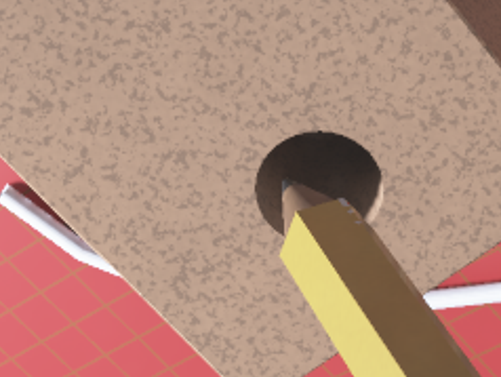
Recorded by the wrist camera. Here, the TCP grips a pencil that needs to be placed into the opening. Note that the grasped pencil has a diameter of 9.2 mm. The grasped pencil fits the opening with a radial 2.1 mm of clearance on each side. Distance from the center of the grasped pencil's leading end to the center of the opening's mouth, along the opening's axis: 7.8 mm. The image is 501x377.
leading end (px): (286, 182)
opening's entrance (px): (319, 189)
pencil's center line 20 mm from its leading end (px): (350, 277)
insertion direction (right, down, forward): [-0.01, -0.52, 0.85]
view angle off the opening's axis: 27 degrees
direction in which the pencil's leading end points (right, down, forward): [-0.32, -0.49, 0.81]
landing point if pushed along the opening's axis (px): (288, 148)
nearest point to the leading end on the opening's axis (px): (319, 225)
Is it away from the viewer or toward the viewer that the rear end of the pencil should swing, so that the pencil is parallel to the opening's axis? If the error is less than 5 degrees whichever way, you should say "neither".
neither
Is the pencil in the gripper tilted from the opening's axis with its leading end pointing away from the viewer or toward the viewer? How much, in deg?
1 degree away
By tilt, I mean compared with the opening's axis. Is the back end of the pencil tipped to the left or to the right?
right
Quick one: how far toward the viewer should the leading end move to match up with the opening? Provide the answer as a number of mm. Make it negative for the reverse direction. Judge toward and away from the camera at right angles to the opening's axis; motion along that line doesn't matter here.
-5
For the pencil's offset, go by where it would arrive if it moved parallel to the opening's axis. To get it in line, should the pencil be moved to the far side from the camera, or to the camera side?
To the far side from the camera, 5 mm.
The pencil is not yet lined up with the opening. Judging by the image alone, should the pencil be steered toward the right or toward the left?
Toward the right
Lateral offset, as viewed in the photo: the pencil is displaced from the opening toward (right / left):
Left
